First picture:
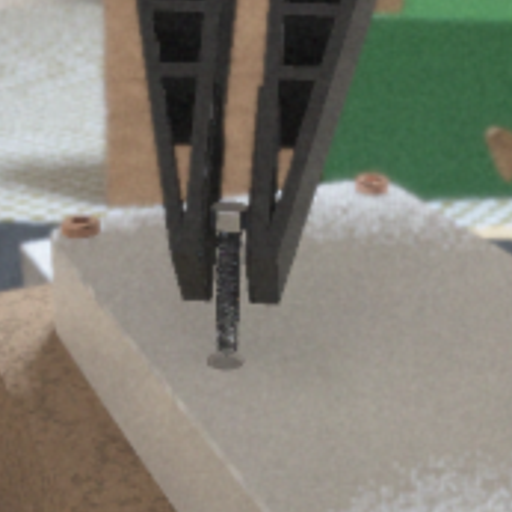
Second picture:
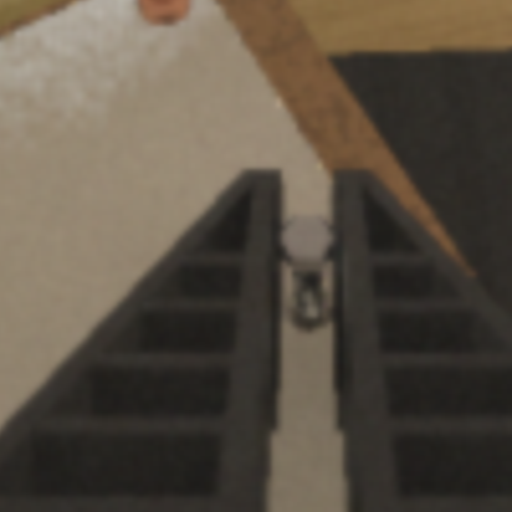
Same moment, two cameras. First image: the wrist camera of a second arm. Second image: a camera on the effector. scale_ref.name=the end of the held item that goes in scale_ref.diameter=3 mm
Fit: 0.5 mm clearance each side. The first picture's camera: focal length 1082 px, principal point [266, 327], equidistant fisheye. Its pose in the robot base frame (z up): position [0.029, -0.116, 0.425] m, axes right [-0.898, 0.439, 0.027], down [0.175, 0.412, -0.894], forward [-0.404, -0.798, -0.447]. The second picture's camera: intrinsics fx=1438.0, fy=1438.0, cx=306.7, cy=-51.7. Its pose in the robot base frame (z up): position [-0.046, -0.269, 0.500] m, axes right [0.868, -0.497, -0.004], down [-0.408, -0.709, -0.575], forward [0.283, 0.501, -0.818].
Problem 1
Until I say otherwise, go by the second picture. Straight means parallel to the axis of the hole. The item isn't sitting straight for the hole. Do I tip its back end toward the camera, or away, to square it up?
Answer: Away
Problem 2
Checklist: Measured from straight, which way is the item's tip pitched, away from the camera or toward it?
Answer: The tip is pitched 3° away from the camera.
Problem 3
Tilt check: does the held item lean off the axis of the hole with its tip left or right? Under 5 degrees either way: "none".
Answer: none
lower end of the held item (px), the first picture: [226, 350]
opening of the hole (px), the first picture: [226, 360]
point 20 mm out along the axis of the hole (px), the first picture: [228, 207]
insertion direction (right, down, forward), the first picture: [-0.03, 0.89, 0.45]
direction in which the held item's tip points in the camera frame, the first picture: [-0.04, 0.92, 0.40]
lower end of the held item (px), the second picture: [309, 304]
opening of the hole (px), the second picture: [309, 308]
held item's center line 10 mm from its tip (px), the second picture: [308, 269]
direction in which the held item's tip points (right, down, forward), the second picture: [0.02, 0.53, 0.85]
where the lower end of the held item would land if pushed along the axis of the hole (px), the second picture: [309, 309]
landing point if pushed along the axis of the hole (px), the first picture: [226, 360]
